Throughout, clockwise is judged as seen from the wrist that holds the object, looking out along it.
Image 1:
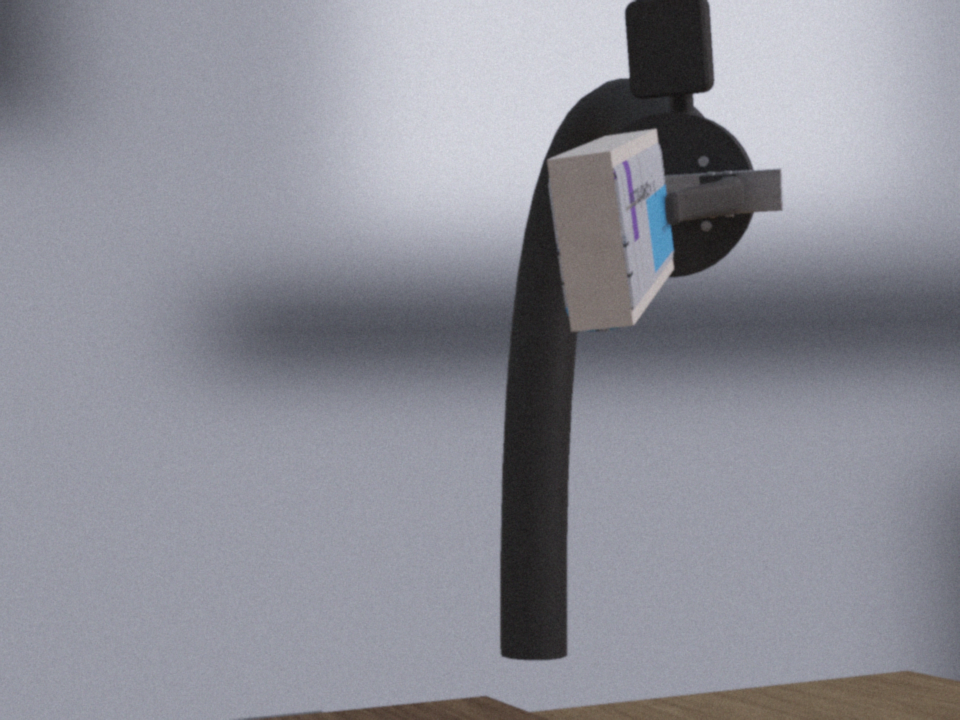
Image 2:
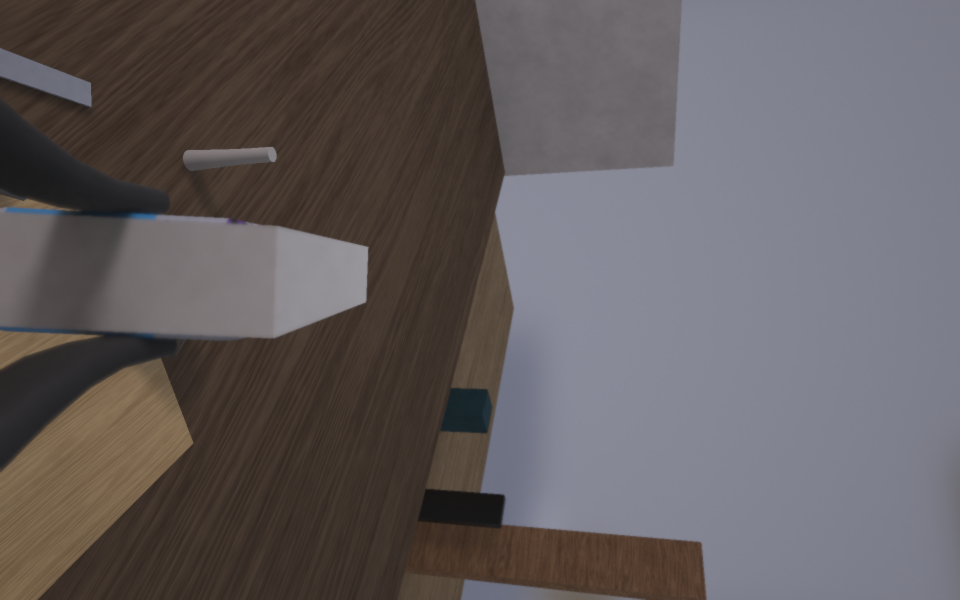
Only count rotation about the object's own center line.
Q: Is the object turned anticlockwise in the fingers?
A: no
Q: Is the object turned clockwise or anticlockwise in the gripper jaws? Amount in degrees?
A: 4° clockwise
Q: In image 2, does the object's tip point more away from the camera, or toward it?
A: away
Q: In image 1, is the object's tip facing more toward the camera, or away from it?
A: toward
